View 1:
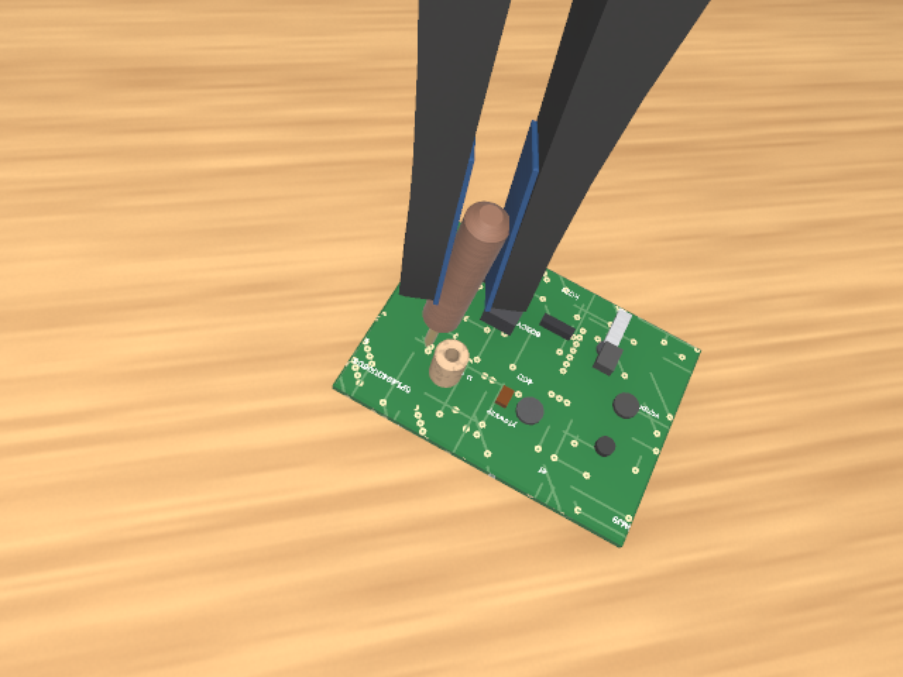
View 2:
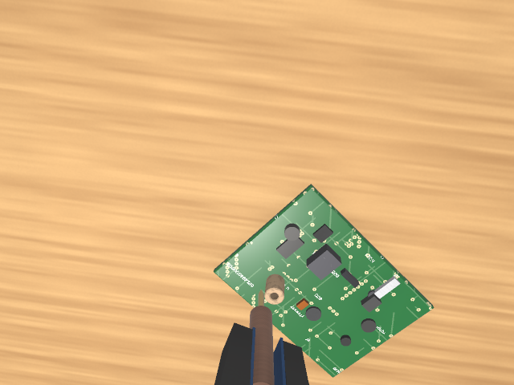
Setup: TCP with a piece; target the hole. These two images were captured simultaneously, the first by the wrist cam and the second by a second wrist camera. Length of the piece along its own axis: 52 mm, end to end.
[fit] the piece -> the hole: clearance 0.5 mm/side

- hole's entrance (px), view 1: (452, 354)
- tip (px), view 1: (426, 346)
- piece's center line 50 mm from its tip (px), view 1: (487, 222)
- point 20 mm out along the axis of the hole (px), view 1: (468, 313)
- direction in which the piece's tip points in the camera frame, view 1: [-0.23, 0.41, 0.89]
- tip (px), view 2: (261, 289)
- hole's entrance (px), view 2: (274, 296)
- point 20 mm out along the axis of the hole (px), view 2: (271, 329)
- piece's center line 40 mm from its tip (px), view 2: (260, 366)
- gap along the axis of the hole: 0.0002 m
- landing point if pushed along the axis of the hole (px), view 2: (261, 289)
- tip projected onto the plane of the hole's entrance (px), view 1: (426, 346)
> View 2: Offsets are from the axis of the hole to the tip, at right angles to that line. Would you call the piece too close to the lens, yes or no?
Yes
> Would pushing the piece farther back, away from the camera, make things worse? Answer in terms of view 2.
No
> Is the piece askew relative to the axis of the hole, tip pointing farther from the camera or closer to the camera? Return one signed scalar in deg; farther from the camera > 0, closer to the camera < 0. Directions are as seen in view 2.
-1
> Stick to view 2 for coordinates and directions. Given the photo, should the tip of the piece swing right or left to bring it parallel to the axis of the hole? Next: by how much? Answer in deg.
right, 4°
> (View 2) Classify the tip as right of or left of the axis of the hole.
left
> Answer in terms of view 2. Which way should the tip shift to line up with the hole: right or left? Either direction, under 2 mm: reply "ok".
right
